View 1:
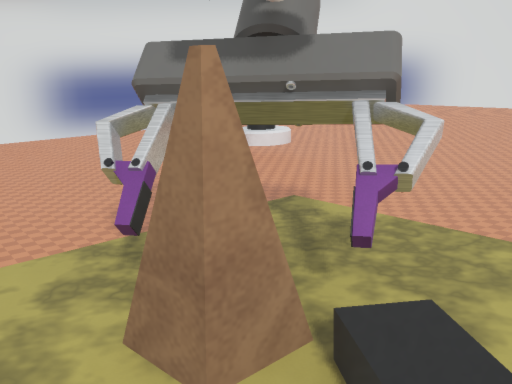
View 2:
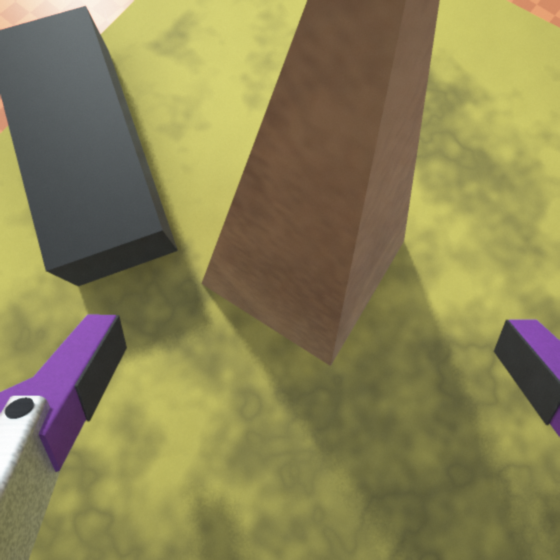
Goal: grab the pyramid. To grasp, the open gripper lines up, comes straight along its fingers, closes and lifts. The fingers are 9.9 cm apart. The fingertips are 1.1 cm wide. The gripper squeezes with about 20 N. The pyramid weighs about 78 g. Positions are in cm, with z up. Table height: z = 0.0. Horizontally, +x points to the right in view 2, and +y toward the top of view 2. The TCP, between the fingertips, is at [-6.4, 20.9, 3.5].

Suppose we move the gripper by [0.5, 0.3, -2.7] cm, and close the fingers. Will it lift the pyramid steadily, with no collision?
No.

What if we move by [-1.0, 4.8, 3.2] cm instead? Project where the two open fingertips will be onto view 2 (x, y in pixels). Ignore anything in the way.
[43, 84] and [508, 93]

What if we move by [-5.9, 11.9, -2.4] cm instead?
[26, 35] and [277, 40]

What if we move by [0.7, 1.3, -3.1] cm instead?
[181, 305] and [465, 308]

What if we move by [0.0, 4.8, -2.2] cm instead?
[161, 201] and [444, 206]
